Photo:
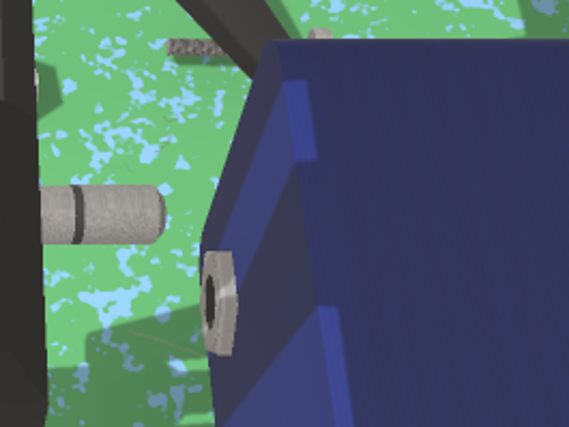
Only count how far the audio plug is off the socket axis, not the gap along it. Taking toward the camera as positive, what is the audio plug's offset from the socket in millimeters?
16.2 mm
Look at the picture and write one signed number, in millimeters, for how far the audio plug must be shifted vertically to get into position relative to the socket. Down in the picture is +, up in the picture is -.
+9.9 mm
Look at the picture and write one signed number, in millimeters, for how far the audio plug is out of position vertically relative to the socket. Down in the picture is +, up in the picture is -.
-9.9 mm
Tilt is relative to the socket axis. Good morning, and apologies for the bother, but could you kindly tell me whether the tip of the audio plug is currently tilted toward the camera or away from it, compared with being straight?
Away
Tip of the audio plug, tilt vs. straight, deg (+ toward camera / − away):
-7.1°
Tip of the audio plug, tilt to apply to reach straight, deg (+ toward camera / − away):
7.1°
